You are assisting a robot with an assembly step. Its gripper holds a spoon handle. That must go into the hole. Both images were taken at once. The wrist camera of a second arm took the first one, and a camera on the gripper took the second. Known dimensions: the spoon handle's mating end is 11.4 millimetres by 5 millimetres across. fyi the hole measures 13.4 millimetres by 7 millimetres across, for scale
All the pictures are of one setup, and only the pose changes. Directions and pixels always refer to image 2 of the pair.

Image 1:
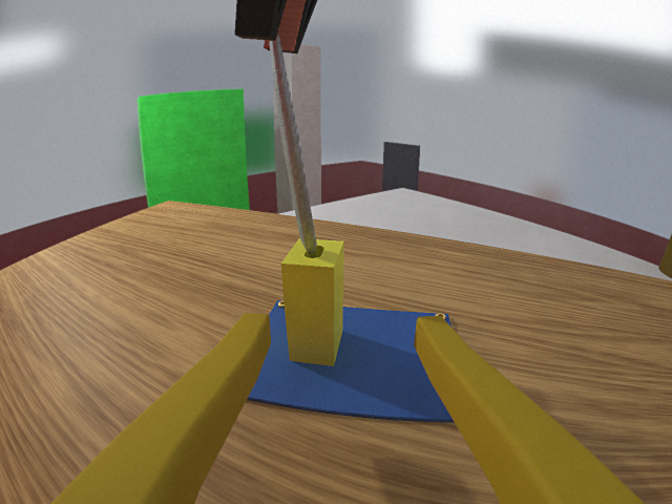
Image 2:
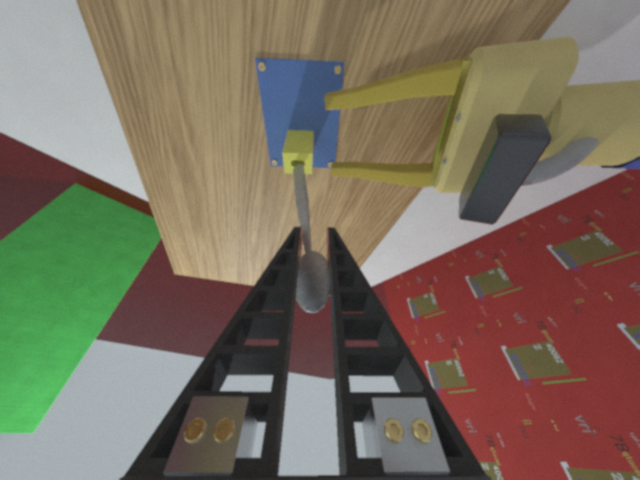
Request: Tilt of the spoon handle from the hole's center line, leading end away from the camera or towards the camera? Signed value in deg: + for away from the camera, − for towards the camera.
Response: -5

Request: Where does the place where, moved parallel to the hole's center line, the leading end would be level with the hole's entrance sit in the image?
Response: (298, 165)

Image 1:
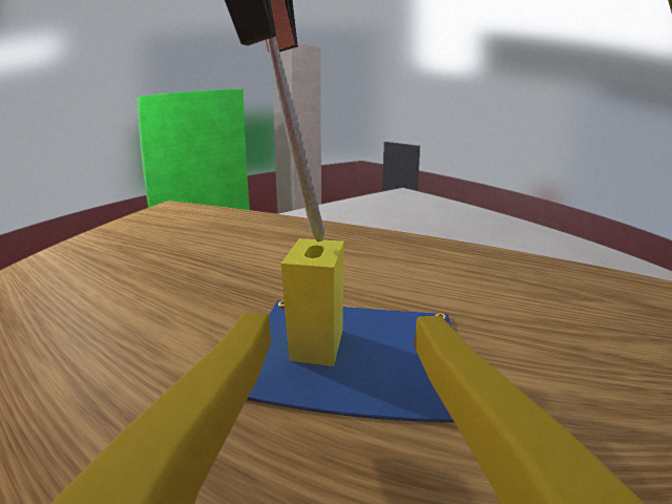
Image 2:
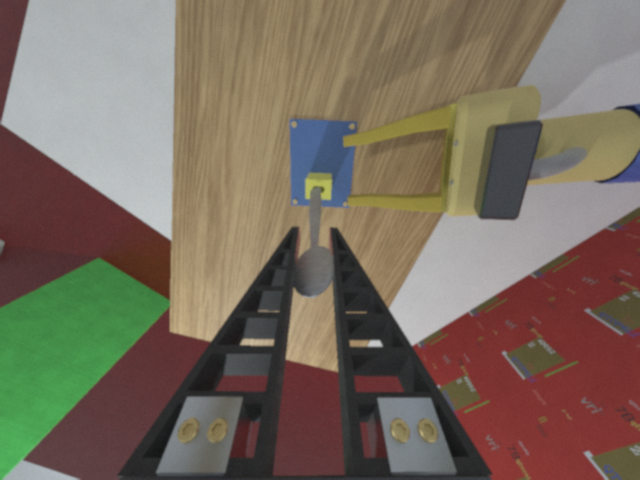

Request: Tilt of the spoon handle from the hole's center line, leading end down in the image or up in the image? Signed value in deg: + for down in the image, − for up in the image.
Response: -12

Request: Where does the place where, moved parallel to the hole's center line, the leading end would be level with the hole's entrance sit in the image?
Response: (315, 188)

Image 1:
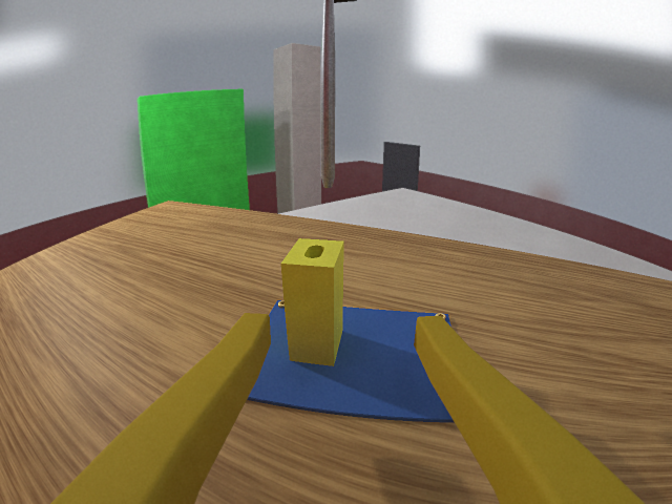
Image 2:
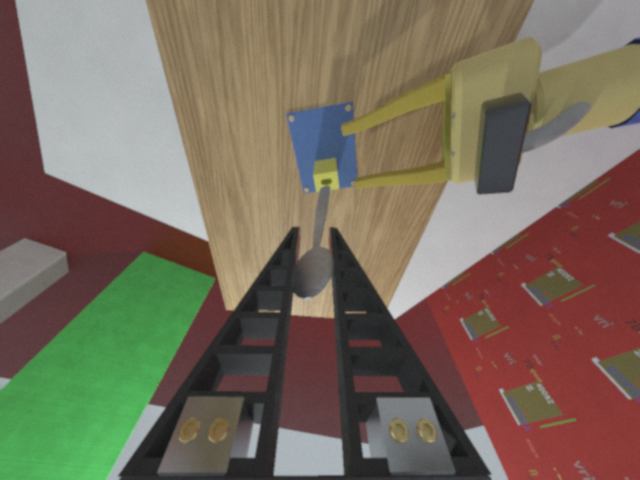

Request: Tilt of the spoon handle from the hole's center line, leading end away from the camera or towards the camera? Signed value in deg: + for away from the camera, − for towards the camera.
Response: -1

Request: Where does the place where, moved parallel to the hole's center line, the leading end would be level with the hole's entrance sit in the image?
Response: (325, 177)

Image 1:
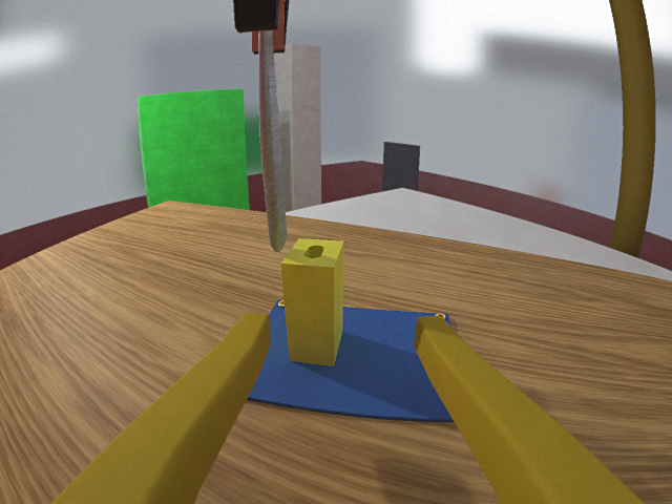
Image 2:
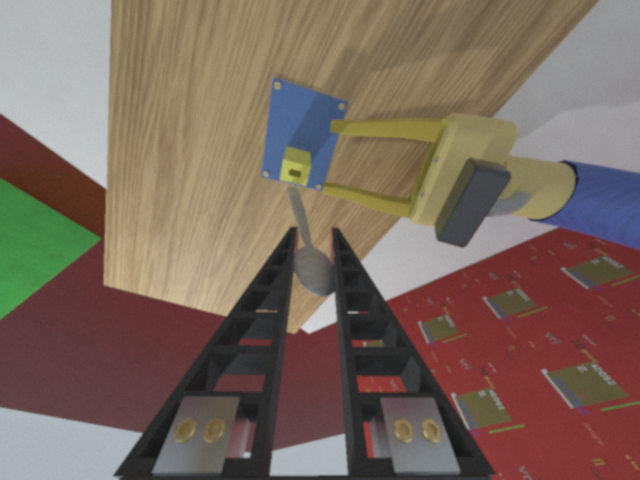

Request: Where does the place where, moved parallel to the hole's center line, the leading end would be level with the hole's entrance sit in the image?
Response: (292, 187)
